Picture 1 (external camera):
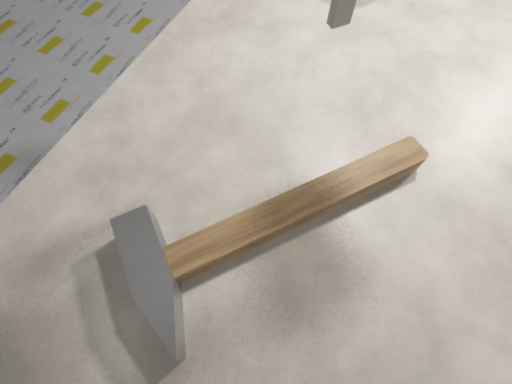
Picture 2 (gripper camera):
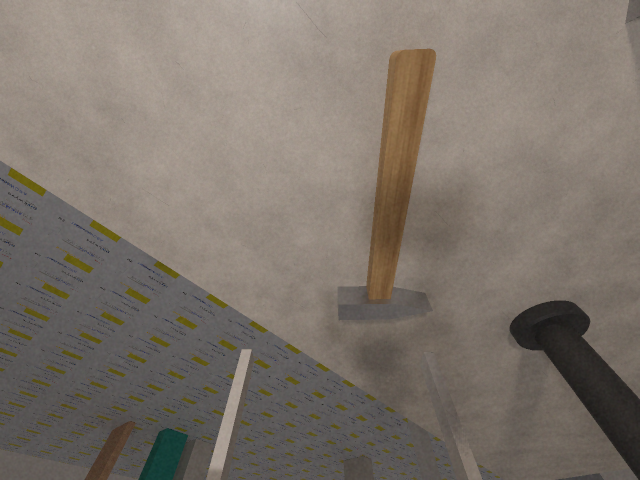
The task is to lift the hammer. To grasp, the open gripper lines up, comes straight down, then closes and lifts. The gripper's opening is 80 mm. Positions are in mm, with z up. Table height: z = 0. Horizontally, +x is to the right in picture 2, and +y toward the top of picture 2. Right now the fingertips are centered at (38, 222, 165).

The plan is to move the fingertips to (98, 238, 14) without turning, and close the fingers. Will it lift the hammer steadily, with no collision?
No

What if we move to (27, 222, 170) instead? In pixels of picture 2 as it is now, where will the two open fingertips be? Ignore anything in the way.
(228, 362) and (401, 364)

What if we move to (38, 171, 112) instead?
(278, 324) and (383, 325)
